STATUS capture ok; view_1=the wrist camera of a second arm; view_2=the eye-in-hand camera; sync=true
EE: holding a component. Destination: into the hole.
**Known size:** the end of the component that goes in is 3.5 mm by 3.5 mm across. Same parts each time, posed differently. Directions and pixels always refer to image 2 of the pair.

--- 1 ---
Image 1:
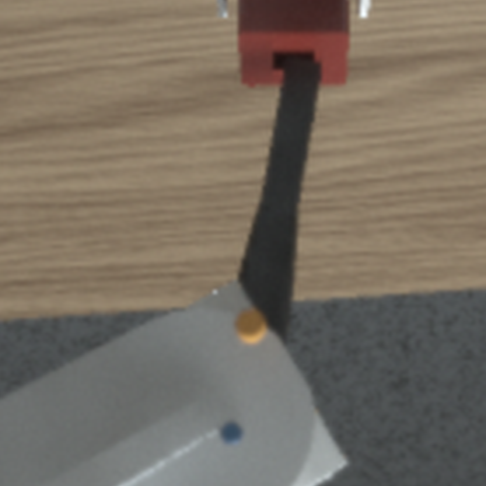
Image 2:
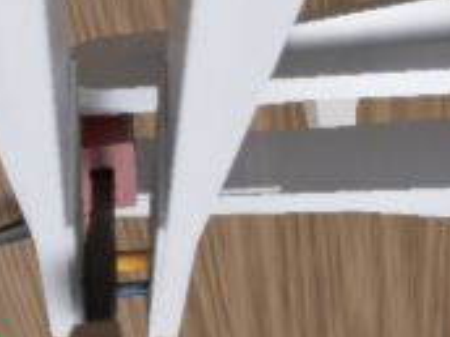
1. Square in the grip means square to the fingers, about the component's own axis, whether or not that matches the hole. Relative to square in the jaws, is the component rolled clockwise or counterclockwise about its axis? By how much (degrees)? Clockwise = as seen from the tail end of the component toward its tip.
Counterclockwise, 5°
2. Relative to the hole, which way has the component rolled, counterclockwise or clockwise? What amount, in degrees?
Clockwise, 1°
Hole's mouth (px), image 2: (102, 179)

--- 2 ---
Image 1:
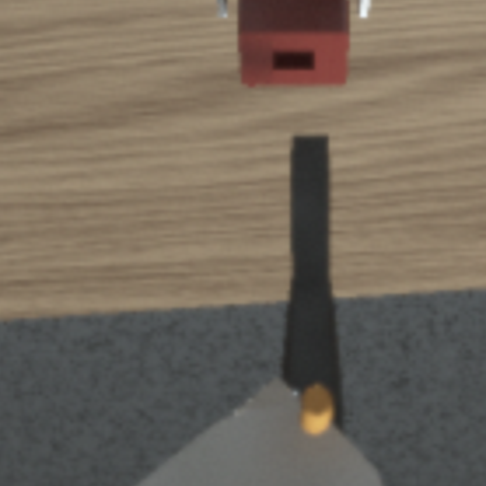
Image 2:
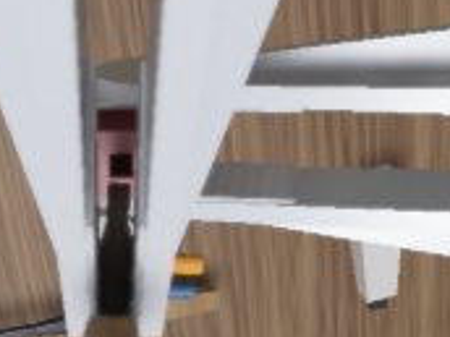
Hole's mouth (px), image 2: (121, 166)

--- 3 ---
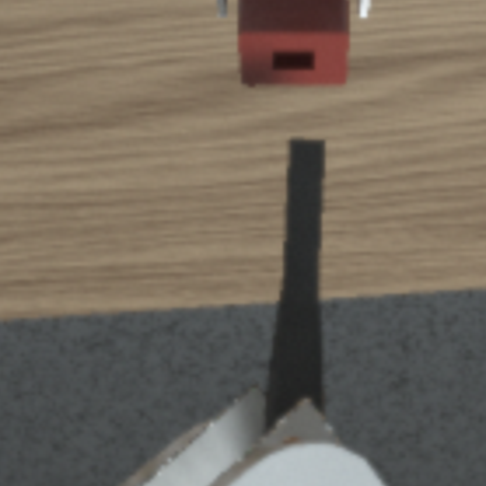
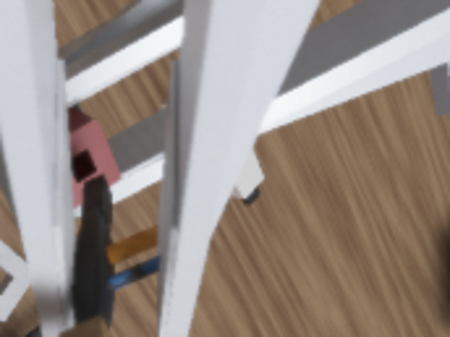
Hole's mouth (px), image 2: (82, 166)
